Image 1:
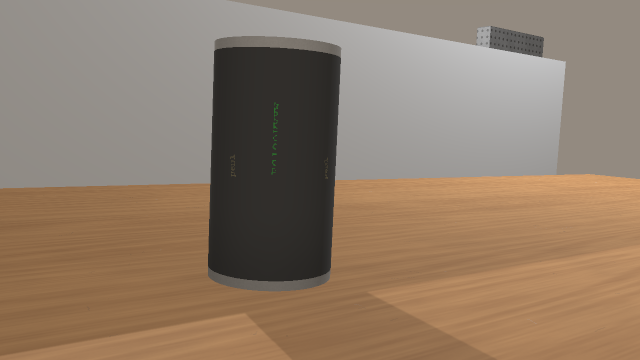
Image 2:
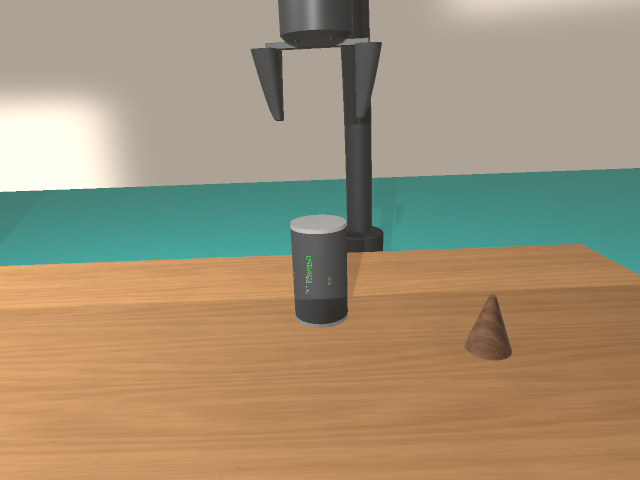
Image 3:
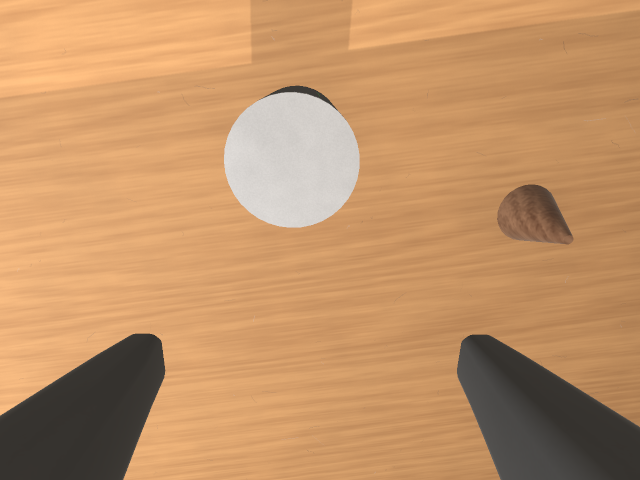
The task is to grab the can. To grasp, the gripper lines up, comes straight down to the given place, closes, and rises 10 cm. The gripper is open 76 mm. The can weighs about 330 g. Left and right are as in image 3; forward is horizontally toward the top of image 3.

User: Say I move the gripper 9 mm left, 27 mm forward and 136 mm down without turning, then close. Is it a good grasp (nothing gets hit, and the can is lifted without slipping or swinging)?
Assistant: Yes.

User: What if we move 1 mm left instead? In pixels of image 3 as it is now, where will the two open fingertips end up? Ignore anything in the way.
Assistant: [160, 356] and [456, 356]

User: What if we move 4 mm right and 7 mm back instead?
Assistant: [184, 378] and [472, 378]

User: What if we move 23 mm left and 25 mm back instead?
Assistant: [91, 434] and [367, 433]

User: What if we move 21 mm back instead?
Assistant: [173, 421] and [450, 420]

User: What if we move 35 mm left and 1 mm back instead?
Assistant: [24, 363] and [324, 363]

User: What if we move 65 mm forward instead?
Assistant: [121, 86] and [495, 94]

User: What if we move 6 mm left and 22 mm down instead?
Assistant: [166, 312] and [416, 313]

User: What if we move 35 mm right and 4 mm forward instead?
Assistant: [301, 339] and [595, 340]
